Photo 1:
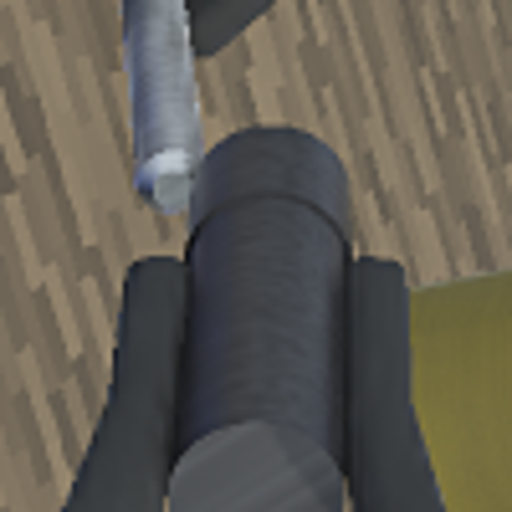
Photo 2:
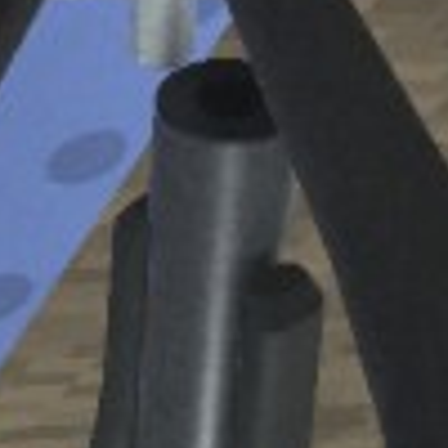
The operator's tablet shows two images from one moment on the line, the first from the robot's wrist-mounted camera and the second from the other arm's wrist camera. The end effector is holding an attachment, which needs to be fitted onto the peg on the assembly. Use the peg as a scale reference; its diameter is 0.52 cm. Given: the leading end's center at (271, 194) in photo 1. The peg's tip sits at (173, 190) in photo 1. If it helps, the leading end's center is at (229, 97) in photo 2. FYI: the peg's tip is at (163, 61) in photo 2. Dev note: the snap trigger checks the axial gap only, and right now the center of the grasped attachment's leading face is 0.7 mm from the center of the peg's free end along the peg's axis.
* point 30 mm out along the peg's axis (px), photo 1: (200, 420)
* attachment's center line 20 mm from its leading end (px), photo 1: (264, 337)
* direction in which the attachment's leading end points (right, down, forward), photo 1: [-0.05, -0.39, 0.92]
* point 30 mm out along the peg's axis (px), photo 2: (170, 392)
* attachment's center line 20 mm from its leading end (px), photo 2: (210, 314)
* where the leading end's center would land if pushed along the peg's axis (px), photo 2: (228, 89)
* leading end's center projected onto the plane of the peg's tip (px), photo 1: (270, 189)
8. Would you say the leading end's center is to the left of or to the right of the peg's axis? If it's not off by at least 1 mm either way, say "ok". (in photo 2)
right
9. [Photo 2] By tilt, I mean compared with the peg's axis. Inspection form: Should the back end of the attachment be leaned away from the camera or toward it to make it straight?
The back end should be leaned 4° toward the camera.
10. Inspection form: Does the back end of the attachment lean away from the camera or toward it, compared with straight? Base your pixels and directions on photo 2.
The back end leans 4° away from the camera.
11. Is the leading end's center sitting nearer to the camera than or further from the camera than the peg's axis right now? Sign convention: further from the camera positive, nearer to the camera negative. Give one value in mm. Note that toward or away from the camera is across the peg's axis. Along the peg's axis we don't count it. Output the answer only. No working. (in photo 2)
-5
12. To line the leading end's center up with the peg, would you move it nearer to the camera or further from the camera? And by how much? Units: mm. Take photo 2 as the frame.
5 mm further
